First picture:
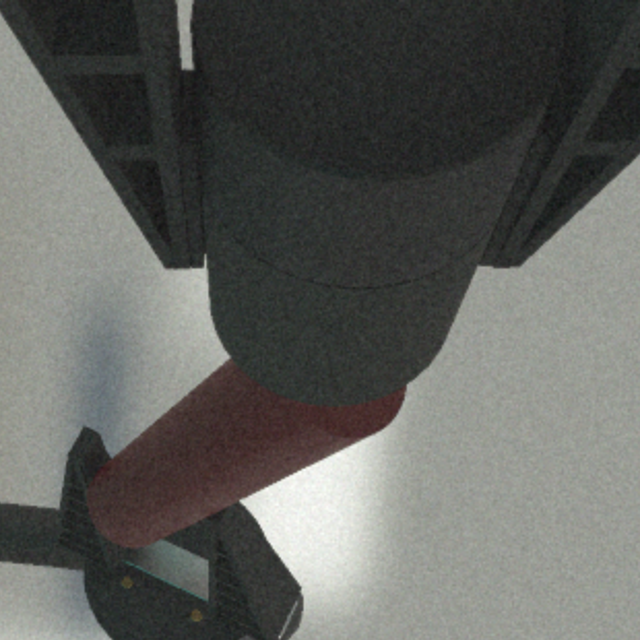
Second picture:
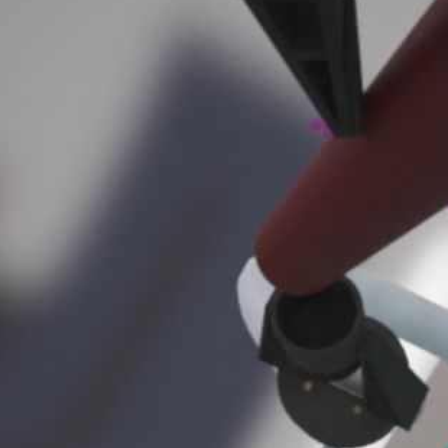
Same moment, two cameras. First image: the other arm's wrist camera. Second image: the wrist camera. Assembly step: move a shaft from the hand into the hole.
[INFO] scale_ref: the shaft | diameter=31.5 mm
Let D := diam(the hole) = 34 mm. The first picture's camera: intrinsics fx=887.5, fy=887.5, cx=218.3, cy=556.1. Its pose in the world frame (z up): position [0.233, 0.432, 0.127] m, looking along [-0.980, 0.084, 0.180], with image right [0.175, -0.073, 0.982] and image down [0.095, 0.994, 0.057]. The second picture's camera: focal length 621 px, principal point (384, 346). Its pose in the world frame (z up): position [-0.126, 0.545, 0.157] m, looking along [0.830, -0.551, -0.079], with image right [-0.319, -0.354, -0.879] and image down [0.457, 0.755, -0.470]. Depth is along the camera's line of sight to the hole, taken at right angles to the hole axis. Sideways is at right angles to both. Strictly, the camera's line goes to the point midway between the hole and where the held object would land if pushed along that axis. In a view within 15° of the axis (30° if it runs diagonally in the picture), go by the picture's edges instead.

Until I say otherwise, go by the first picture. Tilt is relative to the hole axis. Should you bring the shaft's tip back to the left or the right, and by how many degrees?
The left, 26°

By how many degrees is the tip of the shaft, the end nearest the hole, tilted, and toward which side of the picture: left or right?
26° to the right

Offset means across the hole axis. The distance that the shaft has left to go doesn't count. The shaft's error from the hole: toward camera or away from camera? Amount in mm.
Away from camera, 8.6 mm.

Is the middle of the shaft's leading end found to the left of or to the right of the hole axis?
Right

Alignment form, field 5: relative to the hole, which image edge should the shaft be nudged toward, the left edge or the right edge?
Left edge
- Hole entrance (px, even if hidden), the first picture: (330, 295)
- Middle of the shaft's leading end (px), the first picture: (343, 363)
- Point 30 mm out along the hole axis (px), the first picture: (316, 380)
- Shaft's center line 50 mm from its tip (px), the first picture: (239, 432)
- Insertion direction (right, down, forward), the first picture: [-0.03, -0.27, -0.96]
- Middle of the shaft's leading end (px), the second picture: (297, 253)
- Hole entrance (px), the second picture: (316, 310)
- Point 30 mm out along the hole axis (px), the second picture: (305, 285)
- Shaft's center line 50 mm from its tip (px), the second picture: (346, 208)
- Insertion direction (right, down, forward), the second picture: [0.02, 0.26, 0.97]
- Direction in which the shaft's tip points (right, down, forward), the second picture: [-0.41, 0.13, 0.90]
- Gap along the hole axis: 0.0373 m
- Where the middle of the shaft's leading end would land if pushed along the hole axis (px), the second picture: (311, 289)
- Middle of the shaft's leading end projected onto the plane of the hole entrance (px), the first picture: (367, 254)

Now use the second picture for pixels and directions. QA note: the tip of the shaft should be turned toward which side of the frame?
Right

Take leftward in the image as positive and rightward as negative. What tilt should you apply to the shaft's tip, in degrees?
-21°
